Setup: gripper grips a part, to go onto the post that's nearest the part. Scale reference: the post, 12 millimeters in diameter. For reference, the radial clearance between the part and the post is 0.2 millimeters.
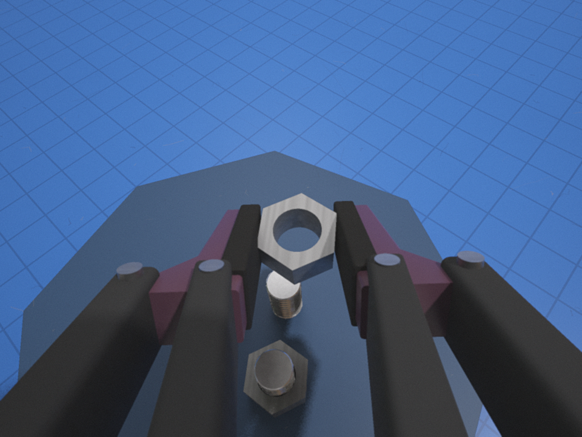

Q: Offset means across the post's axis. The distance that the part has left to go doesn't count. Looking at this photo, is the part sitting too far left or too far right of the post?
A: It's sitting too far right.

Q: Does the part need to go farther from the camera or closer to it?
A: Farther from the camera, by 0.7 mm.
